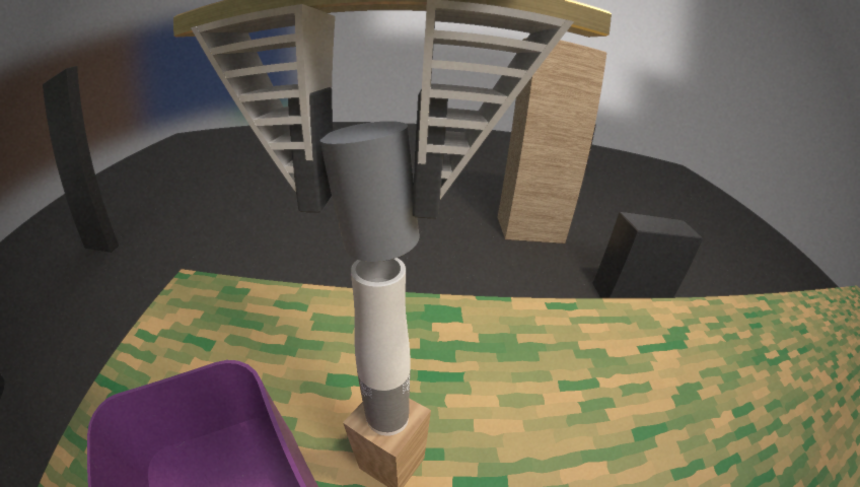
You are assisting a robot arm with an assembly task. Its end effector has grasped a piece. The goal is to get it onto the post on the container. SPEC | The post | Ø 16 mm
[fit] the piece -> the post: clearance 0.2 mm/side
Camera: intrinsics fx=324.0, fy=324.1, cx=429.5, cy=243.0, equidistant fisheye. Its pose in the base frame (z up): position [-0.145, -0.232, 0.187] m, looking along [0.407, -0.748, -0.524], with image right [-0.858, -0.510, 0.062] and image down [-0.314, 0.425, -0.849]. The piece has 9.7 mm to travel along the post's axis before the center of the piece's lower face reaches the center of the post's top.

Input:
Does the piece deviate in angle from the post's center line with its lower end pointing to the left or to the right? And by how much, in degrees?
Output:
8° right

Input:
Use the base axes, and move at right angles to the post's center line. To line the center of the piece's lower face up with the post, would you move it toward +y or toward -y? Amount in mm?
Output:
0.3 mm +y

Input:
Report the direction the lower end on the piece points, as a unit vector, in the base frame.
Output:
[-0.11, -0.09, -0.99]

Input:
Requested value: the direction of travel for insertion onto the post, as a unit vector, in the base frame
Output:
[0.00, 0.00, -1.00]

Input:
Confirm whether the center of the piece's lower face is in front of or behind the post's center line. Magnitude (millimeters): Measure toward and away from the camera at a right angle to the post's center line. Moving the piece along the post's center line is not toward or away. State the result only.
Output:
0.7 mm in front

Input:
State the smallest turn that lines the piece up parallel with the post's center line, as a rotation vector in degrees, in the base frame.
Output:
[5, -6, 0]

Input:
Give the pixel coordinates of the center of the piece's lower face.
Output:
(381, 240)

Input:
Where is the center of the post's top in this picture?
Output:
(378, 268)

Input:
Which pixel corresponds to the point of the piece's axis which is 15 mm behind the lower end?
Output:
(372, 189)

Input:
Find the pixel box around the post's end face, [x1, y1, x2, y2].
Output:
[350, 252, 405, 285]

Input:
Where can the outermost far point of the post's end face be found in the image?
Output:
(377, 252)

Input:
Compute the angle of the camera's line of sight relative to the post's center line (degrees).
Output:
54

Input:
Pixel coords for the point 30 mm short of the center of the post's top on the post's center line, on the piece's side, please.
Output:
(376, 167)

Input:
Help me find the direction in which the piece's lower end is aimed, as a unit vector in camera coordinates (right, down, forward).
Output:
[0.08, 0.84, 0.54]

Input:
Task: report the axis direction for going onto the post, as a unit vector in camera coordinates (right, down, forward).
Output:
[-0.06, 0.85, 0.52]

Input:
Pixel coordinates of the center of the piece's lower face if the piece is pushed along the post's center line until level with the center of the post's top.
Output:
(382, 269)

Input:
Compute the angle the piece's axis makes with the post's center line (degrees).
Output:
8
